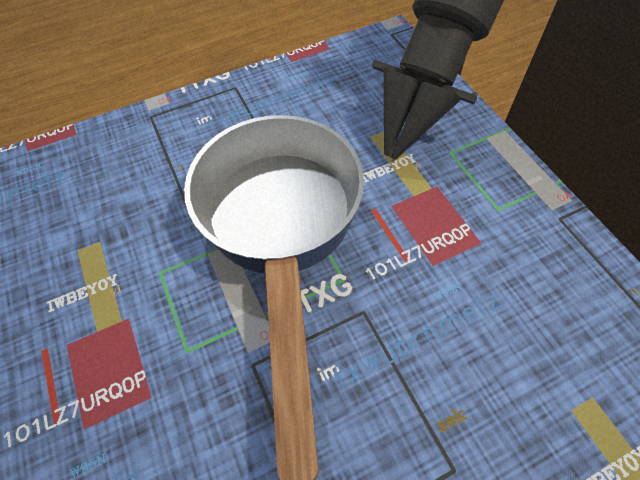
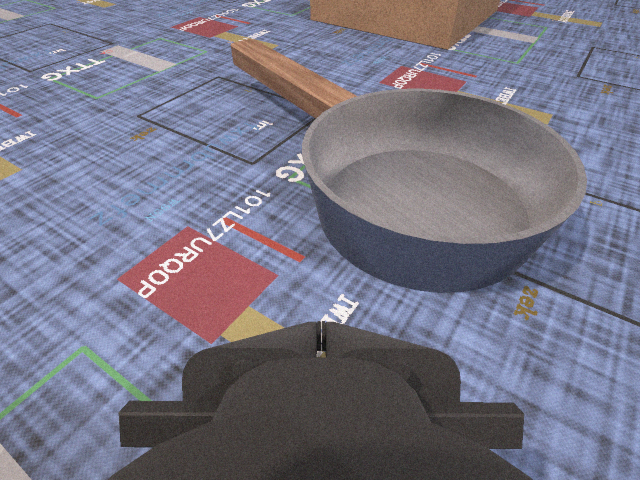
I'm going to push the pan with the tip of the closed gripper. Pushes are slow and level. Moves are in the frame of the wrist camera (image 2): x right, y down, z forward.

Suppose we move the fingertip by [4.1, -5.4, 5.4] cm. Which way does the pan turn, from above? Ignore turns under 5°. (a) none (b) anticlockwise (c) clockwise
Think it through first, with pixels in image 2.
The push goes from [321, 328] to [398, 204].
In image 2, it goes mostly up.
The center of mass is at [411, 178]. Projected to the push's height, it's at [410, 182].
The push's line passes through the center of mass.
Pushing up, through the center of mass, slides it with almost no turn.
Answer: a

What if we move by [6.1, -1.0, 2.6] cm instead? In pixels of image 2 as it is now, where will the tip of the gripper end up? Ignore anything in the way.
[453, 293]
